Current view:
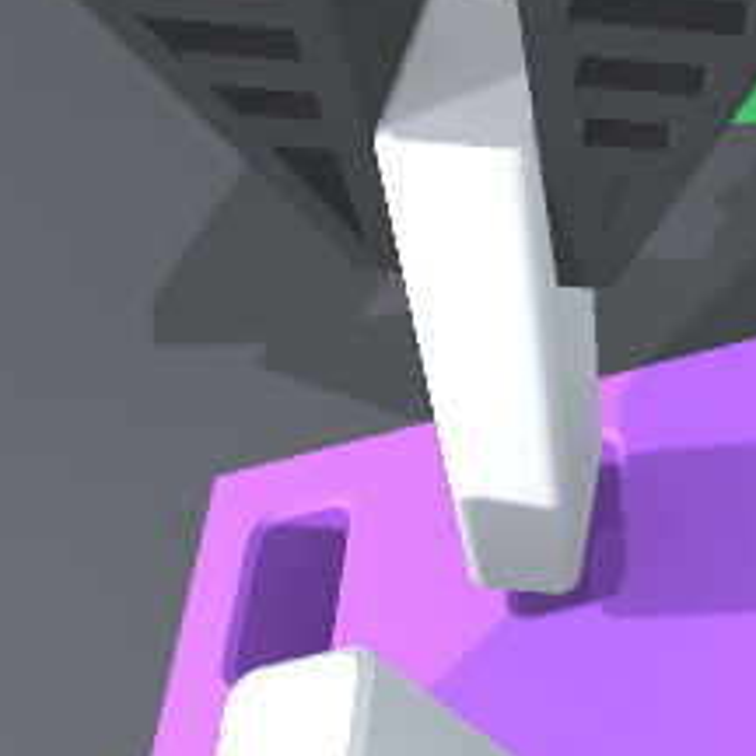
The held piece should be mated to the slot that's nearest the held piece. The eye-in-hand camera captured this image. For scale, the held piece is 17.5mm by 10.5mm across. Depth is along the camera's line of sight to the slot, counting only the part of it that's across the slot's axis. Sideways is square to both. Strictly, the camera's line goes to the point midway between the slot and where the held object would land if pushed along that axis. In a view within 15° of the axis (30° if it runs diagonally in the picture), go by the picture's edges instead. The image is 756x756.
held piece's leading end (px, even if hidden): (539, 510)
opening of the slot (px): (567, 519)
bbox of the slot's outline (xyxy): [512, 431, 618, 616]
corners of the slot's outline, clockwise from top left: (520, 455), (617, 431), (618, 591), (512, 616)
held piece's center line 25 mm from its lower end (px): (520, 367)
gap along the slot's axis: 5.1 mm
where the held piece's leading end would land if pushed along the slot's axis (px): (559, 533)

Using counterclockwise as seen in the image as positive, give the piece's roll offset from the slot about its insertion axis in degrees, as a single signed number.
-9

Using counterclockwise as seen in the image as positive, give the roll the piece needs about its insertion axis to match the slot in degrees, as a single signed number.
9

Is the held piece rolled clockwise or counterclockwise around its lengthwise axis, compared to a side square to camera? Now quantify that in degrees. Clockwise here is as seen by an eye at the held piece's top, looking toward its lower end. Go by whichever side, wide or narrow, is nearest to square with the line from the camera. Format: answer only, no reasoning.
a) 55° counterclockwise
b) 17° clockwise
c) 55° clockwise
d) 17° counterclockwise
b

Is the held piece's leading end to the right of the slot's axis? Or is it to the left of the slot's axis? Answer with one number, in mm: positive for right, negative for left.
-1.4

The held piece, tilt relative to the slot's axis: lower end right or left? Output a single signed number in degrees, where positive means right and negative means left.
-16

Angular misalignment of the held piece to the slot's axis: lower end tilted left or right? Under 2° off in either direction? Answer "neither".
left
